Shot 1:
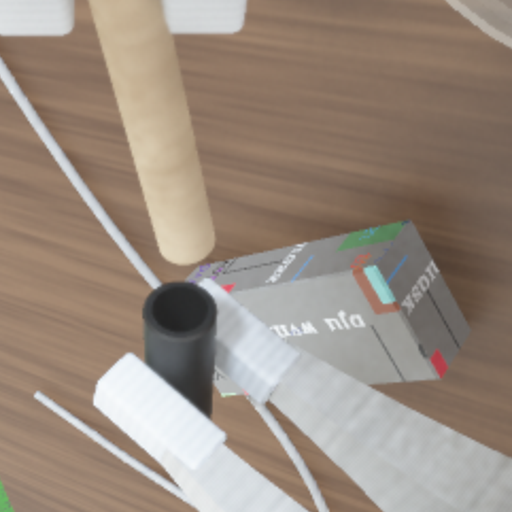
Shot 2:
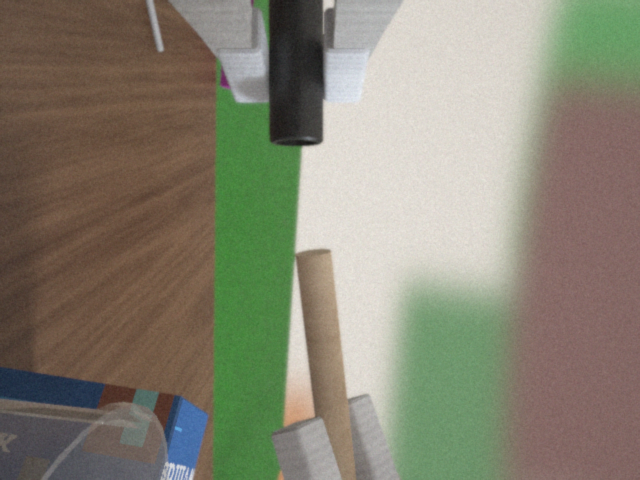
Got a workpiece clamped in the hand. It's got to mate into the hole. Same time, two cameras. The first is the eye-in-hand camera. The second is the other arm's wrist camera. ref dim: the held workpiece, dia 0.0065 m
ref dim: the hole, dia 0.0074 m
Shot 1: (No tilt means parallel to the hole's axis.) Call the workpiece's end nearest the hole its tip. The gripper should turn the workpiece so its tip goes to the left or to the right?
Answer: So the tip goes to the left.
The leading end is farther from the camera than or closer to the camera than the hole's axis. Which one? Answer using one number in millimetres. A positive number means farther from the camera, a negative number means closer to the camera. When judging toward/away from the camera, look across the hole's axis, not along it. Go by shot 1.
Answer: -4.6
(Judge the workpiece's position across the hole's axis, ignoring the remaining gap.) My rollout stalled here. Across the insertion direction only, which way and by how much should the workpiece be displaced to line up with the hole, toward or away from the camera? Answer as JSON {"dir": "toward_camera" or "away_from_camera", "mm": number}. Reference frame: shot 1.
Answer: {"dir": "away_from_camera", "mm": 4.6}
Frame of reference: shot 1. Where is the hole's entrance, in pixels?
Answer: (180, 309)
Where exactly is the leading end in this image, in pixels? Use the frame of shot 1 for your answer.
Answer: (187, 241)
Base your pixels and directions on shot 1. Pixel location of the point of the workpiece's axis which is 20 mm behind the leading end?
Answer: (155, 115)
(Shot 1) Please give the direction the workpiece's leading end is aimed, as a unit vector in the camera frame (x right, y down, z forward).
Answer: [0.17, 0.54, 0.82]
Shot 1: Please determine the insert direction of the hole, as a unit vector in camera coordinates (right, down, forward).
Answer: [0.01, 0.56, 0.83]
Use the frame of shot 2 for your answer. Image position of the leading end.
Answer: (313, 252)
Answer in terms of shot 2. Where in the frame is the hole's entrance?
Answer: (296, 143)
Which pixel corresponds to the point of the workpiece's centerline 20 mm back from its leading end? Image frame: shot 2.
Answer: (325, 358)
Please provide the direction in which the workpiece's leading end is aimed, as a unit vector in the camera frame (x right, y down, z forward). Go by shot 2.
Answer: [-0.11, -0.98, -0.16]
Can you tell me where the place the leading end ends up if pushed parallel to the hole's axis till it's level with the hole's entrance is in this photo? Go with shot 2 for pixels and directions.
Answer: (313, 140)
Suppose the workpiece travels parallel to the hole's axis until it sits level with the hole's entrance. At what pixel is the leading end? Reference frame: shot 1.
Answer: (185, 338)
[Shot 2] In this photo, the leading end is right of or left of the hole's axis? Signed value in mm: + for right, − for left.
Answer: 3.0
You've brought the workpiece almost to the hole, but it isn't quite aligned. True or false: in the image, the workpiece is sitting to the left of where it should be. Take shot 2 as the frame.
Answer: False
